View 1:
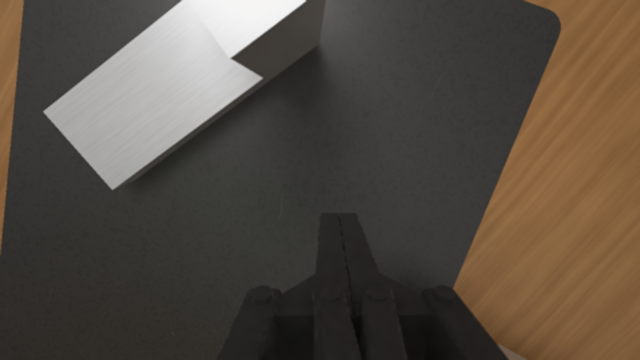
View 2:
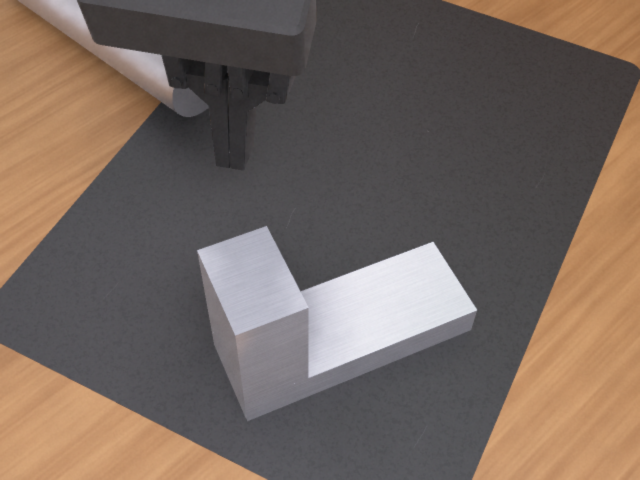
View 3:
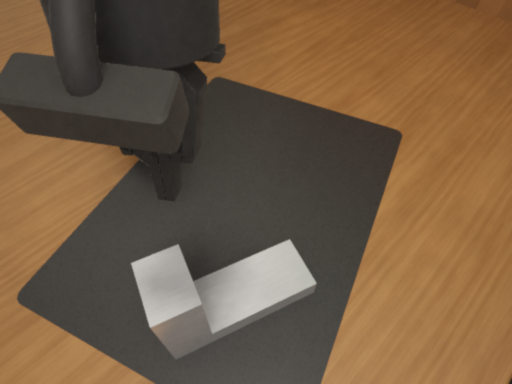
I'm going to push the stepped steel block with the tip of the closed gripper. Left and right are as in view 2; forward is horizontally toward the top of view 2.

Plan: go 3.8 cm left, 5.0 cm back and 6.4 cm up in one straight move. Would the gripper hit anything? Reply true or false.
false
